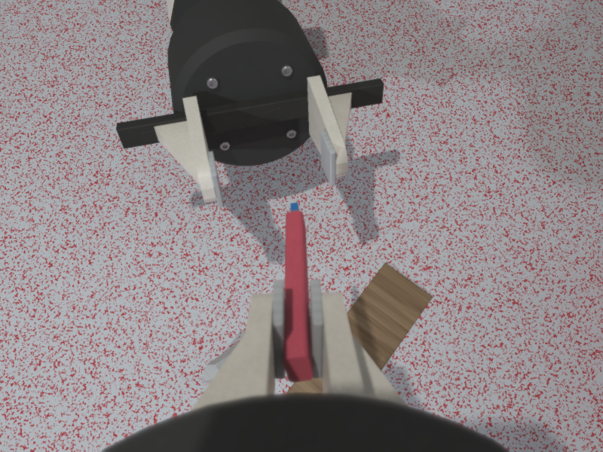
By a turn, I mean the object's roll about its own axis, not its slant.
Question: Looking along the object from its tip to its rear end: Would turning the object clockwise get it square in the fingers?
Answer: No

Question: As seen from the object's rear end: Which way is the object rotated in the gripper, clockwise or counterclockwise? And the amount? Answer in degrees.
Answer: 9° counterclockwise
